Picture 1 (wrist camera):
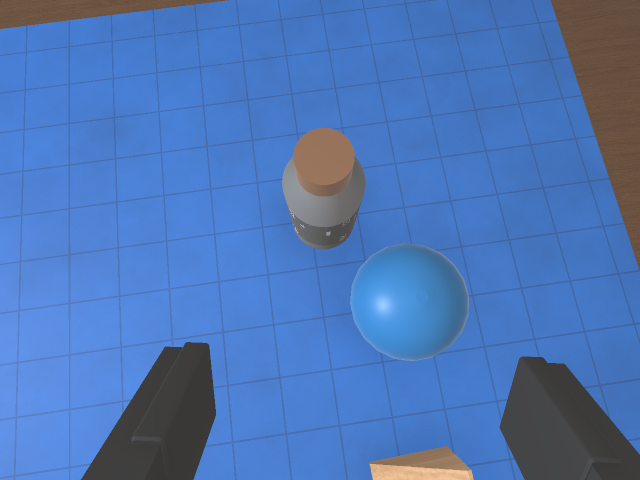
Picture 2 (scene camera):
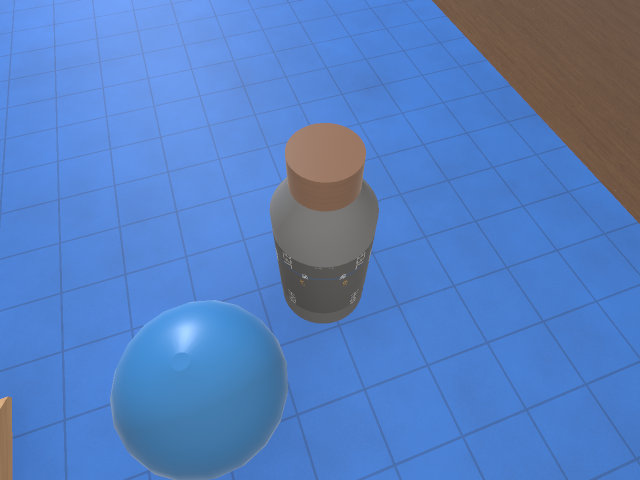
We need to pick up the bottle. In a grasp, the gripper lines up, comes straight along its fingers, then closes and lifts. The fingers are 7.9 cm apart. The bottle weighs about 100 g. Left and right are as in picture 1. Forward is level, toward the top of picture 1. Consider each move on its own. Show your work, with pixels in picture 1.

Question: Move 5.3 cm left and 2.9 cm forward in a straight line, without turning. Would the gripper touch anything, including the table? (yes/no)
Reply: Path of the gripper's tip: [359, 386] to [171, 279]
Height above the table: 15.9 cm to 15.9 cm
Nothing is in the way.
Answer: no

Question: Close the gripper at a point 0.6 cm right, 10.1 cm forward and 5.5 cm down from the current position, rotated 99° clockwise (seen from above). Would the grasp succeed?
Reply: Open fingertips: [341, 218] and [371, 66]
Their height above the table: 10.4 cm
Way in: clear.
The fingers overlap it by 1.1 cm from their tips.
Width at the pads: 2.8 cm
Once gripped, the pads press on it about 5° from head-on.
Weight: about 100 g
Center of mass: [323, 198]
The pads can hold that.
Answer: Yes.

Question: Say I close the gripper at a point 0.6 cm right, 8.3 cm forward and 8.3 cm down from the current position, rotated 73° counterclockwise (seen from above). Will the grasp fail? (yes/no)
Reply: Open fingertips: [327, 265] and [375, 131]
Their height above the table: 7.6 cm
Way in: clear.
The fingers overlap it by 1.0 cm from their tips.
They meet a corner or a slope.
That's too steep for friction to hold.
Answer: yes

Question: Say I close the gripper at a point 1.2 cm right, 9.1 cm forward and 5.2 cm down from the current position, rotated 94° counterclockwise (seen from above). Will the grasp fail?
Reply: Open fingertips: [365, 79] and [375, 241]
Their height above the table: 10.7 cm
Way in: clear.
Between the pads: nothing. They close 0.4 cm short of it.
Answer: Yes

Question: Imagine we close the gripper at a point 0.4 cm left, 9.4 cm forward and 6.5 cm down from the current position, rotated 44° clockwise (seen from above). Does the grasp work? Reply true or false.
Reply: Open fingertips: [280, 108] and [393, 216]
Their height above the table: 9.4 cm
Way in: clear.
The fingers overlap it by 2.2 cm from their tips.
Width at the pads: 2.7 cm
Once gripped, the pads press on it head-on.
Weight: about 100 g
Center of mass: [323, 198]
The pads can hold that.
Answer: true

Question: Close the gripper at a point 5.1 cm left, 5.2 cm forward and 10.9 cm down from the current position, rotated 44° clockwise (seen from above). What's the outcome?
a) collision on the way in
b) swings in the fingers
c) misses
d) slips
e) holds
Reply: Open fingertips: [207, 214] and [298, 312]
Their height above the table: 5.0 cm
Way in: clear.
Between the pads: nothing. They close 3.2 cm to the side of it.
Answer: c
